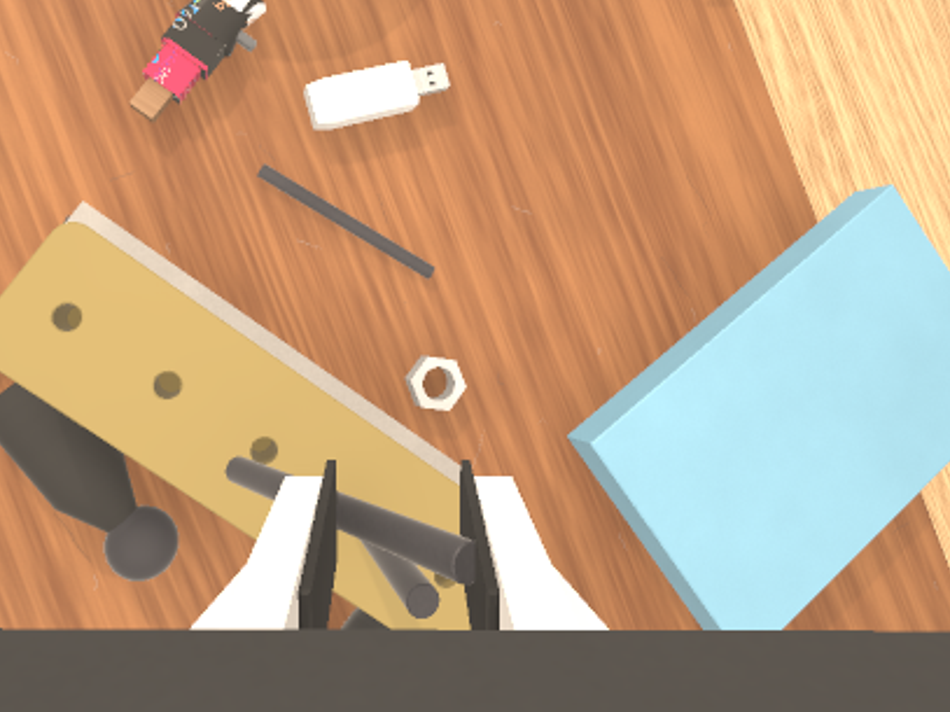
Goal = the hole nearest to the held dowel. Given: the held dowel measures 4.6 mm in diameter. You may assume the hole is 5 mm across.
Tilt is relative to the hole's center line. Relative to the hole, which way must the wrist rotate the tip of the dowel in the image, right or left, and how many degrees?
Right, 20 degrees

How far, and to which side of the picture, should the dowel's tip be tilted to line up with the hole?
20° to the right

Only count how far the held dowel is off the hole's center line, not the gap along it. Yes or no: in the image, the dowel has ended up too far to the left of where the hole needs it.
Yes

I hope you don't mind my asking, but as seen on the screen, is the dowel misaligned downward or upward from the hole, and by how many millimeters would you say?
Downward, 1.4 mm
